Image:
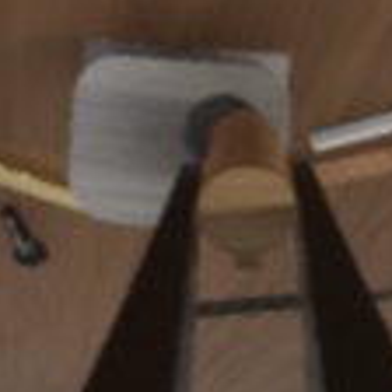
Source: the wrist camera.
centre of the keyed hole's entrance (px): [223, 131]
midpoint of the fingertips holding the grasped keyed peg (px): [246, 171]
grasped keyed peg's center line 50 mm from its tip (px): [246, 190]

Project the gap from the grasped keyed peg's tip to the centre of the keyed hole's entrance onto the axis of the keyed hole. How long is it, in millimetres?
Unclear from nearly end-on: about 0 to 11 mm. A look from the side would help.
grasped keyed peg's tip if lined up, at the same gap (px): [223, 133]
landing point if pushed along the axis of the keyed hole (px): [245, 141]
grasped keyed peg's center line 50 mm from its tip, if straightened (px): [259, 191]

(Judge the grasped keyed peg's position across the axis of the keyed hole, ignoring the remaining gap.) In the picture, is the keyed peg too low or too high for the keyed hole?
It's too low in the picture.

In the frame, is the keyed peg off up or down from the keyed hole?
down

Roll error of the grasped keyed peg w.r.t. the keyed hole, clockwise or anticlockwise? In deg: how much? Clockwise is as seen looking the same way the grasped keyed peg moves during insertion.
anticlockwise, 5 degrees

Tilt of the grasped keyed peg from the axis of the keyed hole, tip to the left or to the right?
right

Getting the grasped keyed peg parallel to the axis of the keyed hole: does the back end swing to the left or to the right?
right
